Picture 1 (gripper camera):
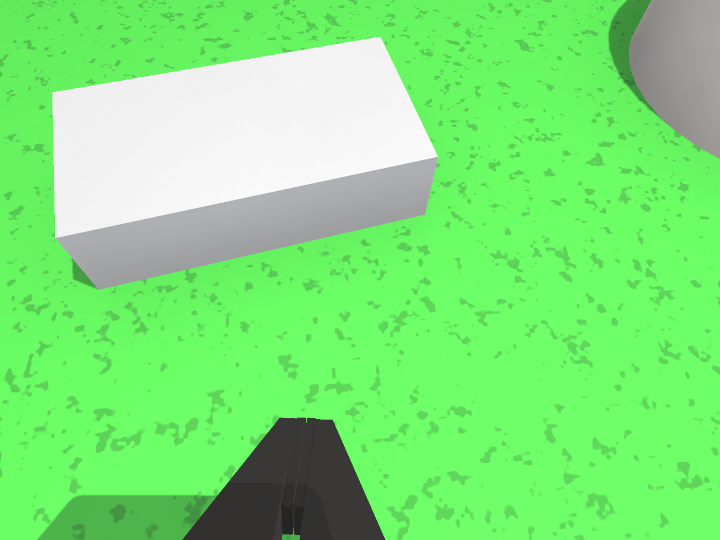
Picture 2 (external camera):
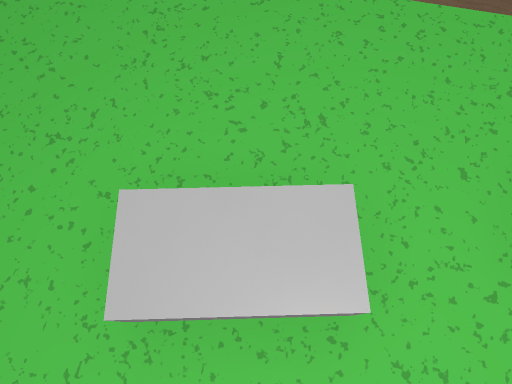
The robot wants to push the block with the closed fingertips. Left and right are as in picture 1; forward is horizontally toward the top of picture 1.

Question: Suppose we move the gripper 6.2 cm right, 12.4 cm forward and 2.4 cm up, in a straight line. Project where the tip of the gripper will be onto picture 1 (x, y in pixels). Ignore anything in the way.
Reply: (519, 12)

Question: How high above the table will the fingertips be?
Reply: 4.5 cm

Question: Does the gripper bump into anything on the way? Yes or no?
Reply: No
